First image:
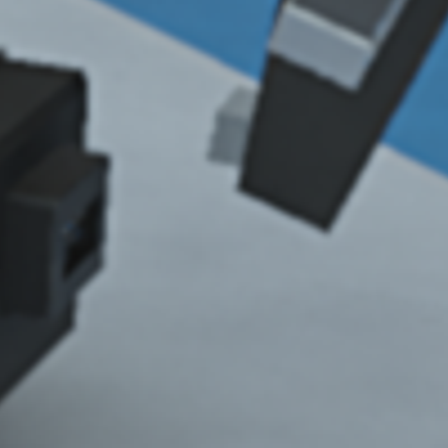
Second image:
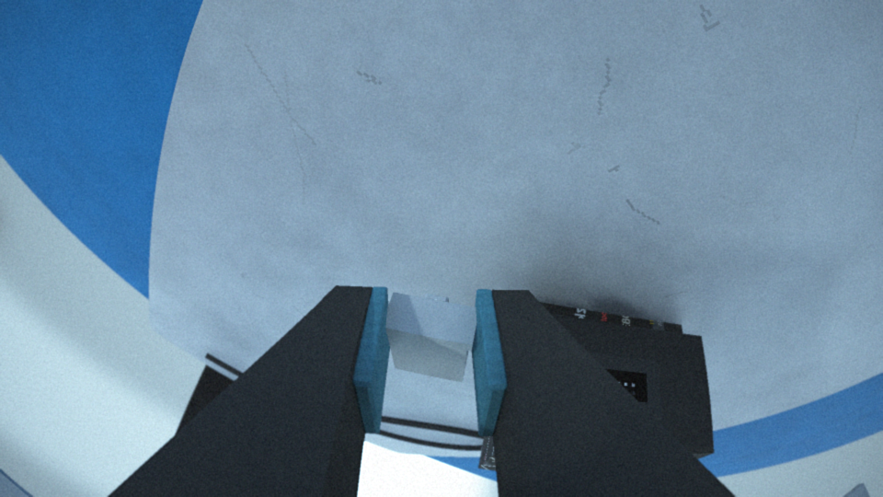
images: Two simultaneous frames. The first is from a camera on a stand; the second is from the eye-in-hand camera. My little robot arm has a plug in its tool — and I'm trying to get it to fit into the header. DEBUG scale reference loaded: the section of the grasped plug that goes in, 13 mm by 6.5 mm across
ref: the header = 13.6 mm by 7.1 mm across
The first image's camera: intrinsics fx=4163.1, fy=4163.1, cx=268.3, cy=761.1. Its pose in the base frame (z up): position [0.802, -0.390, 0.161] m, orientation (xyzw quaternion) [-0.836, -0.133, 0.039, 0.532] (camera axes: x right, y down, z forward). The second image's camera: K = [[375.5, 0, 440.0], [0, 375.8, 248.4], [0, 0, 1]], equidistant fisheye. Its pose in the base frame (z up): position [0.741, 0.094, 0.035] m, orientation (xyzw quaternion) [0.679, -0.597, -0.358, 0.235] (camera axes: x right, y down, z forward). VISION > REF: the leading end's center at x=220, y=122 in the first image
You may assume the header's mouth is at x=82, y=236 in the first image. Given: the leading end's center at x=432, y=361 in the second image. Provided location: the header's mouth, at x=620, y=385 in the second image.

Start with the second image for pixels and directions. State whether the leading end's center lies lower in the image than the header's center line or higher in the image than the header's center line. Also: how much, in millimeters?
5.1 mm higher

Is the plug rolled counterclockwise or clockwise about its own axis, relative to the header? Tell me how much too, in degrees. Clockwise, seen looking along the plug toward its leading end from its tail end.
1 deg clockwise

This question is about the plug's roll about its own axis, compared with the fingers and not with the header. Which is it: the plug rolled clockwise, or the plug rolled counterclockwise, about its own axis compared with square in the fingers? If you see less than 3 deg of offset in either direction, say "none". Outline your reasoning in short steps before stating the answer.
Across its leading end, its midline runs from x=399, y=354 to x=465, y=367
Square in the fingers, that would run from x=398, y=360 to x=465, y=361
So it's rolled about 12° clockwise
Answer: clockwise

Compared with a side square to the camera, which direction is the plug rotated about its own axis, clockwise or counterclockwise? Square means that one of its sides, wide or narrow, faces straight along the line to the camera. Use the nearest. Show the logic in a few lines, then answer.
Across its leading end, its midline runs from x=399, y=354 to x=465, y=367
Square to the camera, that would run from x=398, y=362 to x=465, y=360
So it's rolled about 15° clockwise
Answer: clockwise

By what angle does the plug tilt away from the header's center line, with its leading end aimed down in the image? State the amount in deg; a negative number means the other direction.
3
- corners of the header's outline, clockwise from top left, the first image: x=66, y=224, x=101, y=191, x=97, y=248, x=62, y=282
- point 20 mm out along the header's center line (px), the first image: x=245, y=263
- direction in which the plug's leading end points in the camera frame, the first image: [-0.97, -0.21, 0.15]
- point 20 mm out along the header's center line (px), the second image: x=667, y=344
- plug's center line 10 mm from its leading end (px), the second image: x=431, y=335
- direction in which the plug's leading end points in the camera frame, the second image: [-0.01, 0.69, 0.73]
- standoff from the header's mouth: 5.0 mm
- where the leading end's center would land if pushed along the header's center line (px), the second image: x=431, y=370
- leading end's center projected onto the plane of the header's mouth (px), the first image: x=182, y=116

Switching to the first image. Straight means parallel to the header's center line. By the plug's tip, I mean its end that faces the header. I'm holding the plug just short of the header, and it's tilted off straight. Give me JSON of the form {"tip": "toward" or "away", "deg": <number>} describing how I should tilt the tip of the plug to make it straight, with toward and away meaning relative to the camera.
{"tip": "away", "deg": 3}

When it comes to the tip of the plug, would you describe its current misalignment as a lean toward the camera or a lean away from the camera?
Toward
